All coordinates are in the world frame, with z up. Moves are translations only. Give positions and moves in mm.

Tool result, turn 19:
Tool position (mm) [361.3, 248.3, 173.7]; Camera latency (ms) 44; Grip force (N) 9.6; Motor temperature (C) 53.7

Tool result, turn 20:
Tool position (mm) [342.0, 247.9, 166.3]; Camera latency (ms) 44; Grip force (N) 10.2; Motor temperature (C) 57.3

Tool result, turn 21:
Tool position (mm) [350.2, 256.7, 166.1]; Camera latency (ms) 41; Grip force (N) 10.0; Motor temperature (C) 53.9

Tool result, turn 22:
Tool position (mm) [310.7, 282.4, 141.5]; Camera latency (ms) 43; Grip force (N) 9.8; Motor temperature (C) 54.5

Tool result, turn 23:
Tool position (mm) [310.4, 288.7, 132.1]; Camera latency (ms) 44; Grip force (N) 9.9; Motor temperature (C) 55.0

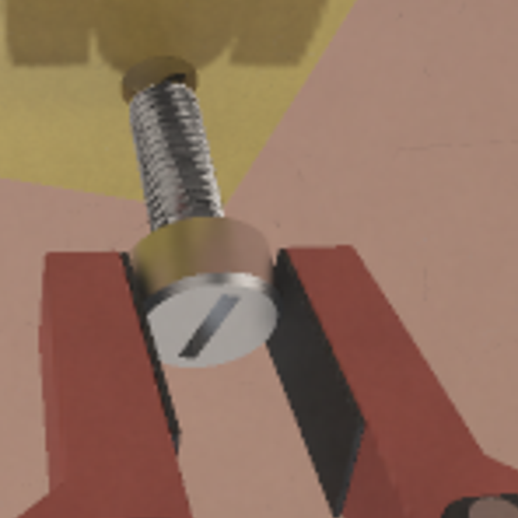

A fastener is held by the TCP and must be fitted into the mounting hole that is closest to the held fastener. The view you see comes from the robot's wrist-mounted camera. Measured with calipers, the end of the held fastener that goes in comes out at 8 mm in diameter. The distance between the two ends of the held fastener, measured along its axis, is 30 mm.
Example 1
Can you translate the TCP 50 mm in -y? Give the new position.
[310.4, 238.7, 132.1]

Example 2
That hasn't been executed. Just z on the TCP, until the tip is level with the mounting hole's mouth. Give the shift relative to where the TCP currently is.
[0.0, 0.0, -2.8]

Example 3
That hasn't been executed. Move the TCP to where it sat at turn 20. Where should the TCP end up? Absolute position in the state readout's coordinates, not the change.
[342.0, 247.9, 166.3]
